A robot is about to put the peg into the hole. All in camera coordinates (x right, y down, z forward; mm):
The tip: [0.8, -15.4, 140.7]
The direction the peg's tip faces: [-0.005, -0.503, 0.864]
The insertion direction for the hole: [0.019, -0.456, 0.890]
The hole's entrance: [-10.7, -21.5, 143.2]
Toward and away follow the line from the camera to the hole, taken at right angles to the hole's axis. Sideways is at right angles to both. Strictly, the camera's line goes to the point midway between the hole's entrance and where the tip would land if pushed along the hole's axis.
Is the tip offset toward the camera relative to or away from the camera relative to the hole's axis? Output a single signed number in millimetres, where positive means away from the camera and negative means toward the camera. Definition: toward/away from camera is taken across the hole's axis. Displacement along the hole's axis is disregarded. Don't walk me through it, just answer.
3
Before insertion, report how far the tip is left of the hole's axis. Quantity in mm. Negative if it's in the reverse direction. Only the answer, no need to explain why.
-12
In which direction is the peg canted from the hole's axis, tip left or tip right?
Left
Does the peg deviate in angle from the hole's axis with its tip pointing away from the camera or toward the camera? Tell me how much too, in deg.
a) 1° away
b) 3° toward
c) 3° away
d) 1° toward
b
